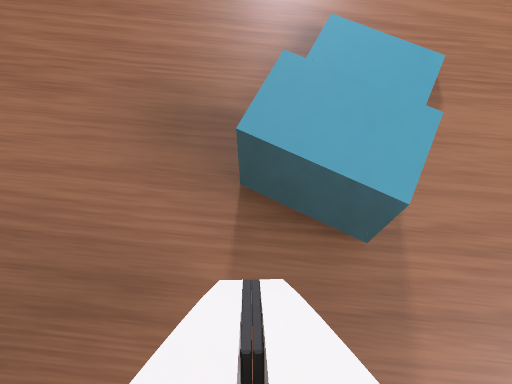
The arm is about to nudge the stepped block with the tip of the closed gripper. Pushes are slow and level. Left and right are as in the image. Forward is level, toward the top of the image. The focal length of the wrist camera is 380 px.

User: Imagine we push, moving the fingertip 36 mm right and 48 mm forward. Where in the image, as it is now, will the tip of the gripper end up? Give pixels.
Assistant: (357, 160)

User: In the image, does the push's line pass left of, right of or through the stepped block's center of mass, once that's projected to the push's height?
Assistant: Right of it

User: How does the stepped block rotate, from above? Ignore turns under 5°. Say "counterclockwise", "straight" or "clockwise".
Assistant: counterclockwise

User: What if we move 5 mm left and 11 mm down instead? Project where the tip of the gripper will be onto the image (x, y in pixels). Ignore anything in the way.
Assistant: (235, 309)

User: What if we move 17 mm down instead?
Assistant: (251, 311)

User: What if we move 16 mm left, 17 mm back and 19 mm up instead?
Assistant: (179, 375)
